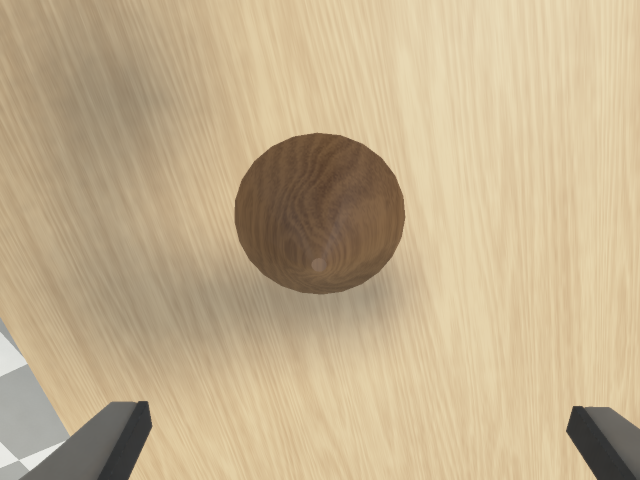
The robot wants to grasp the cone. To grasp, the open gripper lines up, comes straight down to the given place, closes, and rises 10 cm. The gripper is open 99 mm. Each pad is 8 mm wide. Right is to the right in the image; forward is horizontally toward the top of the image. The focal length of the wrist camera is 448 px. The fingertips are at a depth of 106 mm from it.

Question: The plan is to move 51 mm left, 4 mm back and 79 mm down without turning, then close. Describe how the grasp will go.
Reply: A finger hits the cone on the way in.

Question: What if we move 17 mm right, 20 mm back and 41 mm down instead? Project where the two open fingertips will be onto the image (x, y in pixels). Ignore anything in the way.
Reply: [252, 368] and [544, 371]
